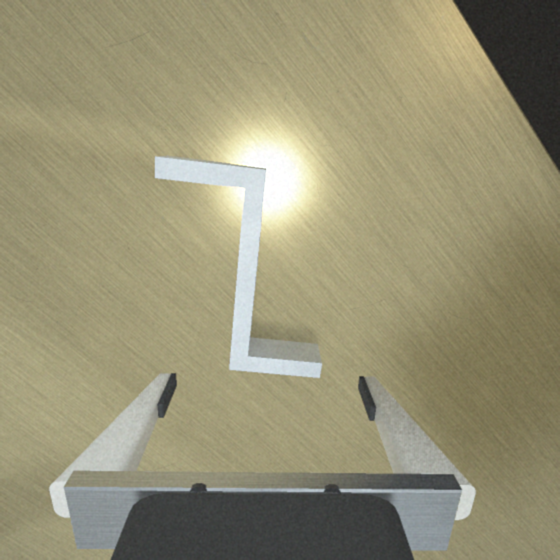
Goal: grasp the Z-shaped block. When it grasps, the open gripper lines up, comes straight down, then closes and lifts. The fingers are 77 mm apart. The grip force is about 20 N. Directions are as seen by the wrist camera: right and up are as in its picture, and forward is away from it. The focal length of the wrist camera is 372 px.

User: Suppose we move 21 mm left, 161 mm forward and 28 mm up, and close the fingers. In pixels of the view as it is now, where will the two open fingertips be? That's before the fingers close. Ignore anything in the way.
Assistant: (204, 295) and (294, 297)

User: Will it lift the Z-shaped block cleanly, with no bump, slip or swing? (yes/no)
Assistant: yes

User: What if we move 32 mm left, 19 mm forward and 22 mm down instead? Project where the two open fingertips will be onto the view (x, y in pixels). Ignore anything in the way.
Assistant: (121, 414) and (283, 416)

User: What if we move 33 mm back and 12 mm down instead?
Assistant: (149, 440) and (378, 442)

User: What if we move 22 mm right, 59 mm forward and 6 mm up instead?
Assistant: (242, 342) and (374, 344)

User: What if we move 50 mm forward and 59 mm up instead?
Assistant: (201, 249) and (339, 252)

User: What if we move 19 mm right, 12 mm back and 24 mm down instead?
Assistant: (217, 449) and (412, 451)

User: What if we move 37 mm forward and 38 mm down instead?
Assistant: (196, 433) and (343, 434)

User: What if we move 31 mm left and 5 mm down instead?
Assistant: (103, 391) and (285, 394)

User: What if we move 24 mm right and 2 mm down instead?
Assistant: (234, 383) and (415, 386)
